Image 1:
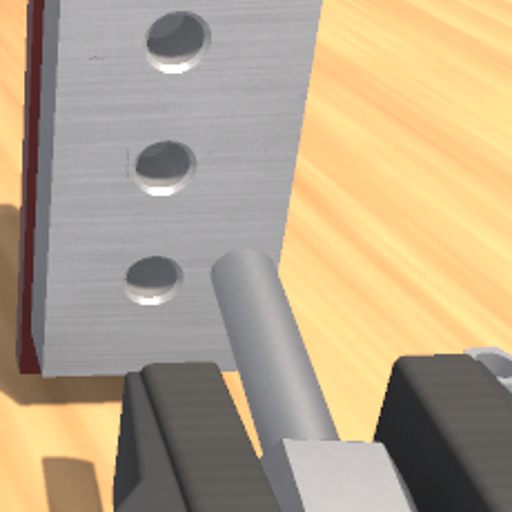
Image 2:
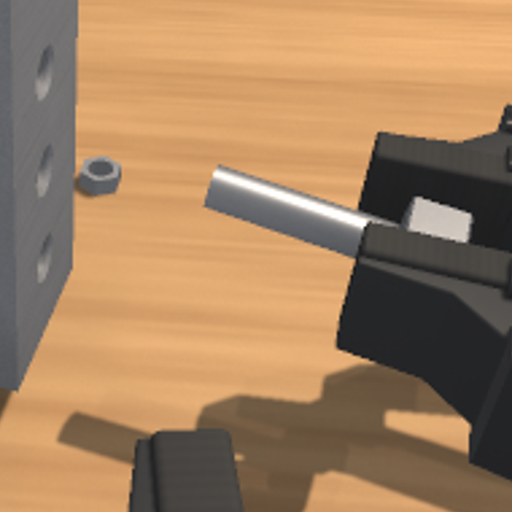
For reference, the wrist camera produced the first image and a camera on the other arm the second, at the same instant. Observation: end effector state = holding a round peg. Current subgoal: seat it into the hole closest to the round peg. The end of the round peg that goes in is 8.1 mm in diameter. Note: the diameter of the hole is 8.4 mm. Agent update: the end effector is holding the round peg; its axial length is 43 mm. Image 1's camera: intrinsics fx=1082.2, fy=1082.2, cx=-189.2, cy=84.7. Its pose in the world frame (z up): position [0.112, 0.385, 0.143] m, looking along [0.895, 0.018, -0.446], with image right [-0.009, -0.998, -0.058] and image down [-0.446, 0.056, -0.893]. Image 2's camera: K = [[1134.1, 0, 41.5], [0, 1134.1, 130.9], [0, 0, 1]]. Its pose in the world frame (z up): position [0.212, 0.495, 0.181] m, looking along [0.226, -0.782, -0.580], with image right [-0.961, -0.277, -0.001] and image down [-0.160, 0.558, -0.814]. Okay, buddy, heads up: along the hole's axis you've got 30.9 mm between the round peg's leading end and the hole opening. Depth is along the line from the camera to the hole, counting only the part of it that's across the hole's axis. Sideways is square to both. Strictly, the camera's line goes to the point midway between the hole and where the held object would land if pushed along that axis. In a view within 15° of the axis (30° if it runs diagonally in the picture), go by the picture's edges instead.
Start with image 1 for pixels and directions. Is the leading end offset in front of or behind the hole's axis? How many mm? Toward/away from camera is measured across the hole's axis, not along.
1.6 mm in front
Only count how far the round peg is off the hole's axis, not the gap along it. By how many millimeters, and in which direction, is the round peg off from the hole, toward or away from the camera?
1.6 mm toward the camera
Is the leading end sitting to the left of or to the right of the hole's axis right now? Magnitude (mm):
2.7 mm right
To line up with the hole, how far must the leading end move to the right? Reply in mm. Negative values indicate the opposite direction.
-2.7
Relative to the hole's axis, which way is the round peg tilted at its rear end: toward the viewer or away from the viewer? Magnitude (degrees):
3° away
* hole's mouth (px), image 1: [164, 168]
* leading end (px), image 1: [242, 272]
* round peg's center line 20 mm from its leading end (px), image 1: [282, 391]
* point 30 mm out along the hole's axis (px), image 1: [225, 285]
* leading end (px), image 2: [211, 185]
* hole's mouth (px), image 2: [45, 171]
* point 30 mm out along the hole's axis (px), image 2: [204, 201]
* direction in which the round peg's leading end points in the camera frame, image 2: [-0.92, -0.31, 0.25]
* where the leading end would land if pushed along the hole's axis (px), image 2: [47, 154]
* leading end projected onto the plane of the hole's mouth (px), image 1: [176, 153]
